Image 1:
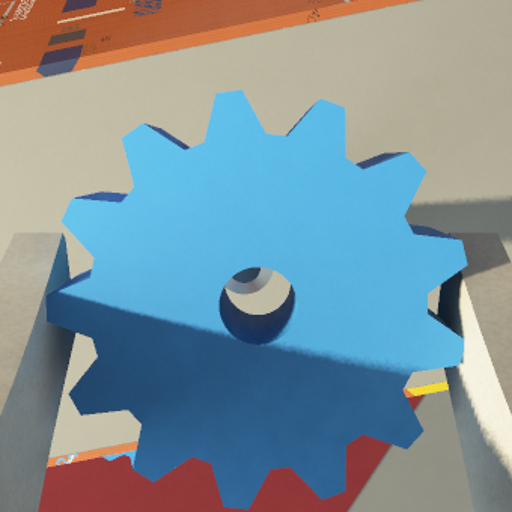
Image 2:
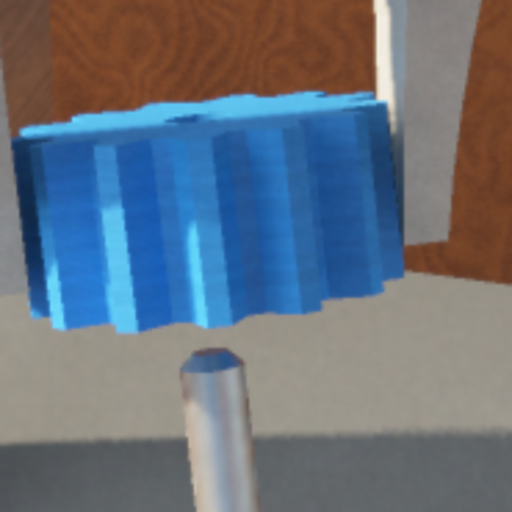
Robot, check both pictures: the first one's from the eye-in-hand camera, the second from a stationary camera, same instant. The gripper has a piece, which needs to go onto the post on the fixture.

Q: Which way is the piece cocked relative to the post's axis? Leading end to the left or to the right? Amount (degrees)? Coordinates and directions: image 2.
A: 0 degrees
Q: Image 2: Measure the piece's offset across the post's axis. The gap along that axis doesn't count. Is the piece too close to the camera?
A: Yes.
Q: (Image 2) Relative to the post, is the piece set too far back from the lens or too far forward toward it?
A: Too far forward toward the lens, 1.2 mm.
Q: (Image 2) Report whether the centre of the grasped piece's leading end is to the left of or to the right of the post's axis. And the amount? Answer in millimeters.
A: 2.2 mm right
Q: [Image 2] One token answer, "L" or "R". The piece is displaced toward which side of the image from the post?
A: R
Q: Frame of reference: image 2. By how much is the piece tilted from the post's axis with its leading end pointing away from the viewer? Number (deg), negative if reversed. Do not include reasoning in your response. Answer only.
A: 0
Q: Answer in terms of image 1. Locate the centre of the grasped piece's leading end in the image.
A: [257, 282]
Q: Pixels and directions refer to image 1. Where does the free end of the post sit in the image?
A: [244, 266]
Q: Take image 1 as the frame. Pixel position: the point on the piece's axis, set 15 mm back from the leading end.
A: [258, 296]
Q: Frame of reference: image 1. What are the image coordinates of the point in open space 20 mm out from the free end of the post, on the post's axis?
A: [242, 282]
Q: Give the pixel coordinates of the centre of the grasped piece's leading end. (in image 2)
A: [219, 292]
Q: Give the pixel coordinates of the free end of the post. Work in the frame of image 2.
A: [210, 351]
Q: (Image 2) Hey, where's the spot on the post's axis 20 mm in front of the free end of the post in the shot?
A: [193, 208]
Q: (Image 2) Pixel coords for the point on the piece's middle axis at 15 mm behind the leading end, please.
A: [206, 183]
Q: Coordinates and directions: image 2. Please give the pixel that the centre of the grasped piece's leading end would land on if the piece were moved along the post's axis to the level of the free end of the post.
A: [225, 351]
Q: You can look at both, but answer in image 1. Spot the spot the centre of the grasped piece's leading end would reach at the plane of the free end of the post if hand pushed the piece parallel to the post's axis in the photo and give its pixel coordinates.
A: [257, 275]
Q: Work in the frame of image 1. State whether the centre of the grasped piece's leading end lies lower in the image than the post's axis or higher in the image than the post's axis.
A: Lower
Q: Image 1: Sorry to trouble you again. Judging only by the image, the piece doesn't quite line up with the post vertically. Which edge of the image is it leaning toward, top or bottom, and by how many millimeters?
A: Bottom, 1.4 mm
